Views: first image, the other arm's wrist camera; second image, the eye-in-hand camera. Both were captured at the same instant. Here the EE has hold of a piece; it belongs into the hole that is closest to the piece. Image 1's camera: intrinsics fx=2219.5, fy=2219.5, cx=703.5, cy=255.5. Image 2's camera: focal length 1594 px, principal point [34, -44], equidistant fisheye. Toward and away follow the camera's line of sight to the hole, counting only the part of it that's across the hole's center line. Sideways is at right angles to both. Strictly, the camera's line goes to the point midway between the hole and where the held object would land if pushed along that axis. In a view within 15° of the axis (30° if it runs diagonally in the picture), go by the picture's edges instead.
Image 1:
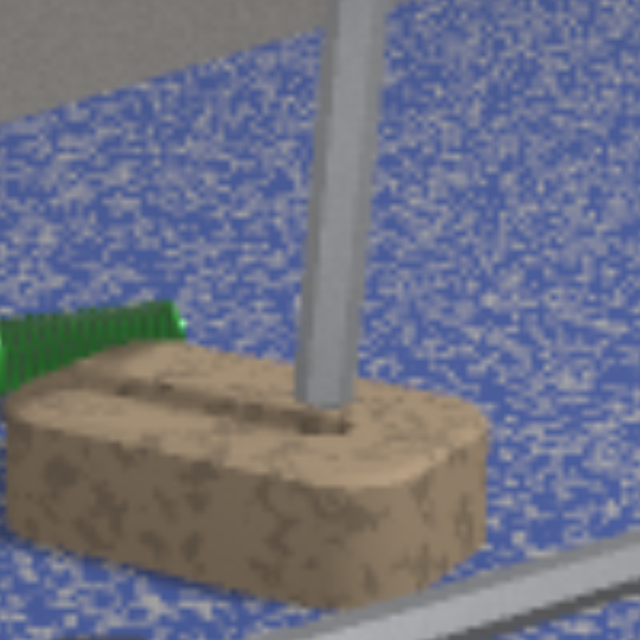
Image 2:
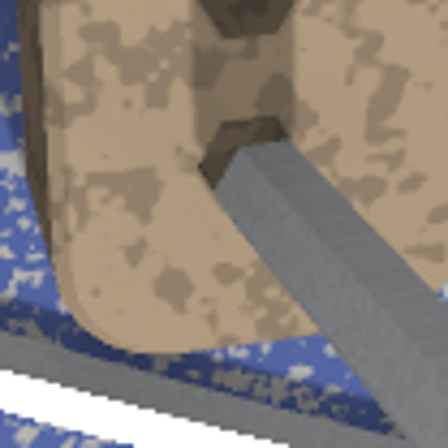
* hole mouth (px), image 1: [323, 425]
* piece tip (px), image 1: [323, 403]
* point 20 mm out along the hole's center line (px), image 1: [325, 243]
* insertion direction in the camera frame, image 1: [-0.06, 0.96, 0.26]
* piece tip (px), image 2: [260, 181]
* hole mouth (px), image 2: [250, 163]
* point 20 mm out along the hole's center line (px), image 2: [346, 329]
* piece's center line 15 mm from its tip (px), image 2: [364, 300]
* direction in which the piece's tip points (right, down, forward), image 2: [-0.26, -0.31, 0.91]
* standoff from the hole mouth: 2.5 mm
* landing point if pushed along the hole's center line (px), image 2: [249, 164]
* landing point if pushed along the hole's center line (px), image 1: [322, 425]
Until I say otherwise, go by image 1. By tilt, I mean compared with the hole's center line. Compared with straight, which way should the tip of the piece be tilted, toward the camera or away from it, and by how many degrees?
Away from the camera, 6°
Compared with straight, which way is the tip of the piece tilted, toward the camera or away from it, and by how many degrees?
Toward the camera, 6°
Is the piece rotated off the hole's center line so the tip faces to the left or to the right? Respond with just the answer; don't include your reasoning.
left
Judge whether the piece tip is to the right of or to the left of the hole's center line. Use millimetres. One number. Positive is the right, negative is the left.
0.0
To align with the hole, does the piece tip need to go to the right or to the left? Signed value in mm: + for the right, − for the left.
0.0
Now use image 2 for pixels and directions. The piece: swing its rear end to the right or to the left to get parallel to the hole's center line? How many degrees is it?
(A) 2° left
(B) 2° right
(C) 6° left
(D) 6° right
C
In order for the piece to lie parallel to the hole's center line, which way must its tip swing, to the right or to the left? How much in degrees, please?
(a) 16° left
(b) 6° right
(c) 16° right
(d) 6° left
b
